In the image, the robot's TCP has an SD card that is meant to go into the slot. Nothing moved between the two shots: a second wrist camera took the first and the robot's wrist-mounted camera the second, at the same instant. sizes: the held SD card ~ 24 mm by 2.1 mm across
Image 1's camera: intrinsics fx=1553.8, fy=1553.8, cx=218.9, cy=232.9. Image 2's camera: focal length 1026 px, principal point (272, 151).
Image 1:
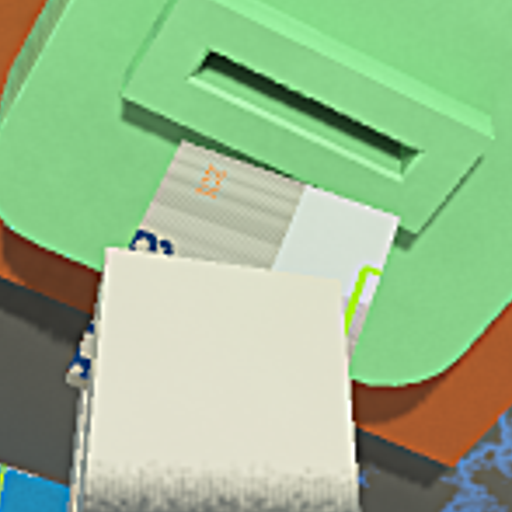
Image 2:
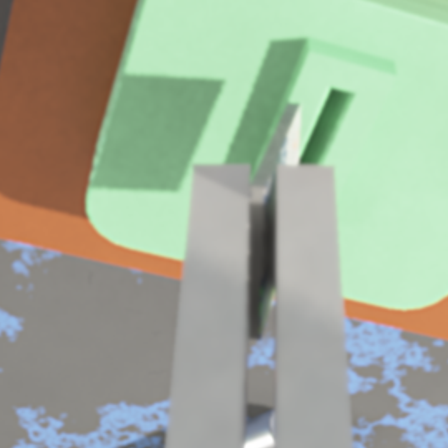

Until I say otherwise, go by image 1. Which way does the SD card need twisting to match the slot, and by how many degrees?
Clockwise, 18°

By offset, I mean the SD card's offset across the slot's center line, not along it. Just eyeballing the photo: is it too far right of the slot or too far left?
It's too far left.

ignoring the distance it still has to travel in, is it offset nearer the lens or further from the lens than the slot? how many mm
further from the lens, 4 mm

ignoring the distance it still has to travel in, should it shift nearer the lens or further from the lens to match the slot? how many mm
nearer the lens, 4 mm

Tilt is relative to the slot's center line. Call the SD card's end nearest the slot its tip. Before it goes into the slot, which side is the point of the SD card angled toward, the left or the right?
It's angled toward the right.

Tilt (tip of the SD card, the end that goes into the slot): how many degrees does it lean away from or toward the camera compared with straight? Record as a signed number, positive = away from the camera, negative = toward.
-8°

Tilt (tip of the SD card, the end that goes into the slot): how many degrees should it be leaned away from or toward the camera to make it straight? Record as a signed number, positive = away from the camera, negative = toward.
8°
